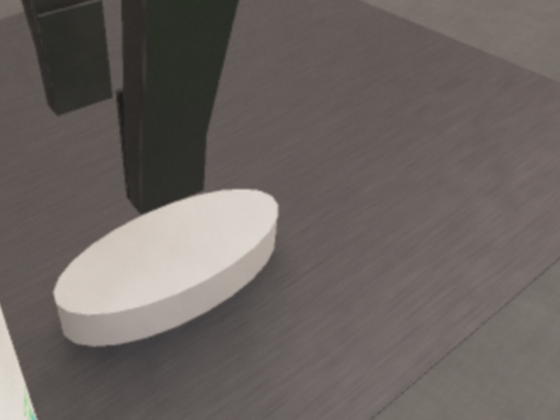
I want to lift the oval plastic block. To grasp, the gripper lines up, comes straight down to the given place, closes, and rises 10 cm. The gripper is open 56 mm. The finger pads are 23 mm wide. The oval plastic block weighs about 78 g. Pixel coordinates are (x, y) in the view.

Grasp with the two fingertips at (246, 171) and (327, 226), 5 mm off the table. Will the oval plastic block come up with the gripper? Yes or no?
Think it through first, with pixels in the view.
Way in: clear.
Between the pads: nothing. They close 6 mm to the side of it.
Answer: No
